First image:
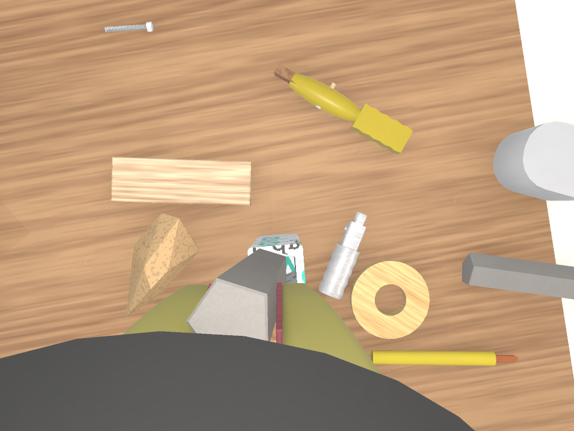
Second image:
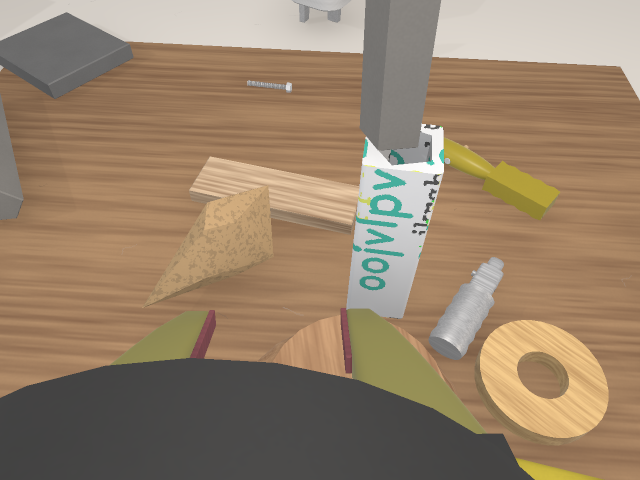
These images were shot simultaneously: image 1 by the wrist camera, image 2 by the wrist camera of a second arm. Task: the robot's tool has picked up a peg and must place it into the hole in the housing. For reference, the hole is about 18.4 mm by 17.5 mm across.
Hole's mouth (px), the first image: (277, 272)
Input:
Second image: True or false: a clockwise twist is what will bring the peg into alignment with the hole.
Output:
False
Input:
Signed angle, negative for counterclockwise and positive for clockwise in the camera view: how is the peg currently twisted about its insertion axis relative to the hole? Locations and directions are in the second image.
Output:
4°
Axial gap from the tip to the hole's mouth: 3 mm
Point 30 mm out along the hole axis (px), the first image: (275, 283)
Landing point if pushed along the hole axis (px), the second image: (391, 140)
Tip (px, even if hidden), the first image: (267, 270)
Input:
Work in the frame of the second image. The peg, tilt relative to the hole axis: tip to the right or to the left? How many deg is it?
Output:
3° right
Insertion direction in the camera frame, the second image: [-0.02, 0.64, 0.77]
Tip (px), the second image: (392, 133)
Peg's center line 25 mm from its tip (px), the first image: (261, 278)
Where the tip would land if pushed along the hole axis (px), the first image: (267, 269)
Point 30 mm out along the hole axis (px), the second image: (422, 47)
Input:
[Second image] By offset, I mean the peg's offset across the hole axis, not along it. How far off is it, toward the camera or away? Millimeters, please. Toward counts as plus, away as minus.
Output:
-1 mm
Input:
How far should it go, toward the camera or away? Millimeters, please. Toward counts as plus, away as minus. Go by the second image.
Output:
+1 mm
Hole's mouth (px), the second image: (404, 145)
